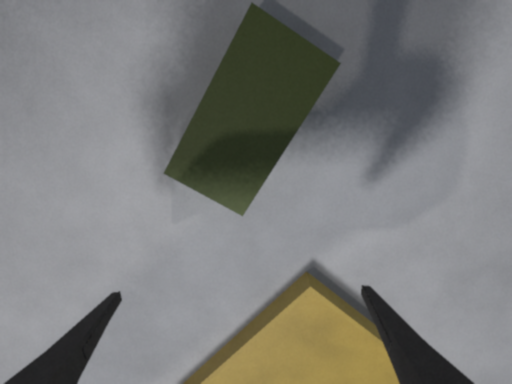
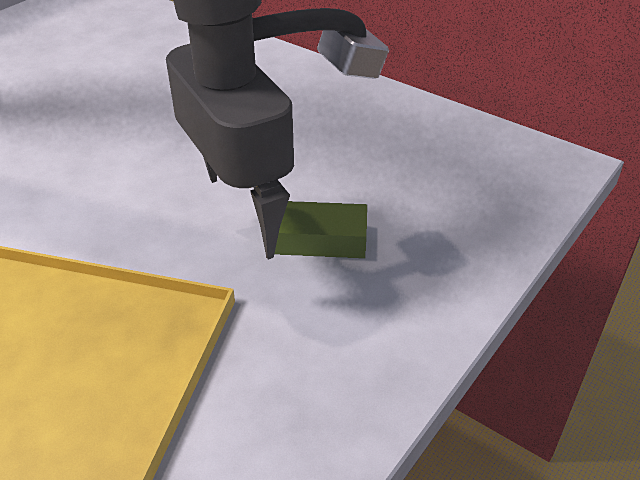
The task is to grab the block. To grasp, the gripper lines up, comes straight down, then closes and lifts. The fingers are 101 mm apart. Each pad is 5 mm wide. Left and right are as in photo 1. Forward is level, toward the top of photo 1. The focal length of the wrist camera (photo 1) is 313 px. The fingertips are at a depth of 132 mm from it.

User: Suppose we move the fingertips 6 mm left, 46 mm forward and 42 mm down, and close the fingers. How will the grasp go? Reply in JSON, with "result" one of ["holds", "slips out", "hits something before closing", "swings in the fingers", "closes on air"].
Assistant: {"result": "holds"}

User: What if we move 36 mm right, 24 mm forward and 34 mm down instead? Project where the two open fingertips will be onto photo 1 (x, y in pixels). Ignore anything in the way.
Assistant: [213, 211] and [418, 204]

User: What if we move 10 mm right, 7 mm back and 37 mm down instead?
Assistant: [169, 261] and [357, 256]

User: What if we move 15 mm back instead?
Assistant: [126, 324] and [356, 318]

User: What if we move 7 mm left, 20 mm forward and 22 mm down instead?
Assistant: [118, 229] and [335, 223]

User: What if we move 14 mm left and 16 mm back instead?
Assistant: [96, 324] and [325, 319]

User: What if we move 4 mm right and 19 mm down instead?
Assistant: [145, 269] and [356, 263]

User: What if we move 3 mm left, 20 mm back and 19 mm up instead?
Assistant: [103, 369] and [363, 363]
